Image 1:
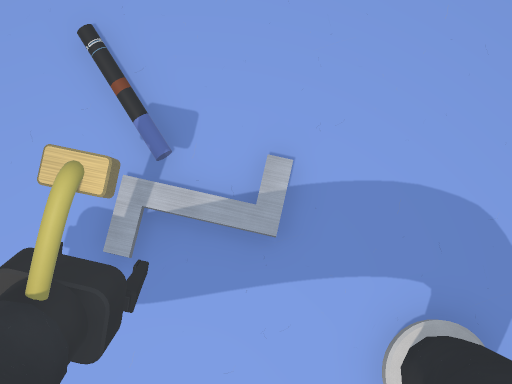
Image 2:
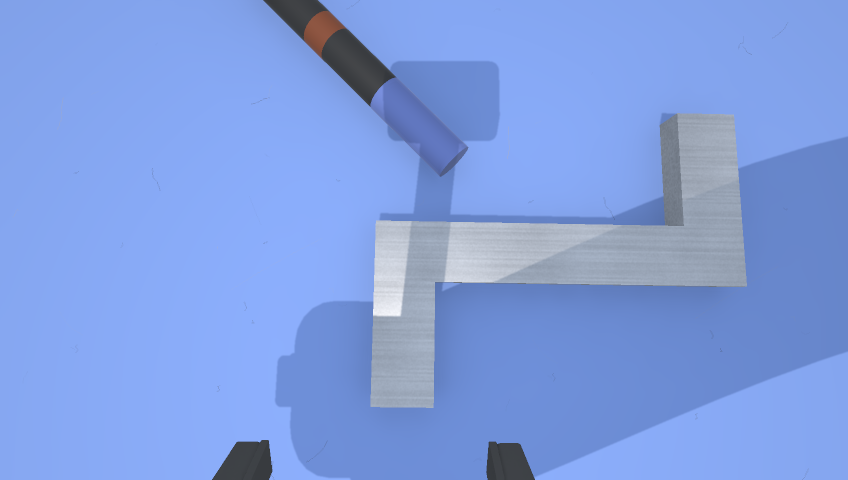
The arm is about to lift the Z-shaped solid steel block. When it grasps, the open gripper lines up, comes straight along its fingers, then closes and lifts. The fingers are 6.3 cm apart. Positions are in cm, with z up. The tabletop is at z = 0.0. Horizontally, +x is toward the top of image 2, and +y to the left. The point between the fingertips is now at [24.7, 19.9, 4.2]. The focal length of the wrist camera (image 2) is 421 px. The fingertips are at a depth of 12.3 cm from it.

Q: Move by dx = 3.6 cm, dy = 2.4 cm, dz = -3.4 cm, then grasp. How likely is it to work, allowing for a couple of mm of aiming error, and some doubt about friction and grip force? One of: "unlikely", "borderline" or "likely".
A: unlikely

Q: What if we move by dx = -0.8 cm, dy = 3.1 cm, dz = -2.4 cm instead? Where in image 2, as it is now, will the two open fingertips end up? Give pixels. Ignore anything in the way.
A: [204, 451] and [387, 452]
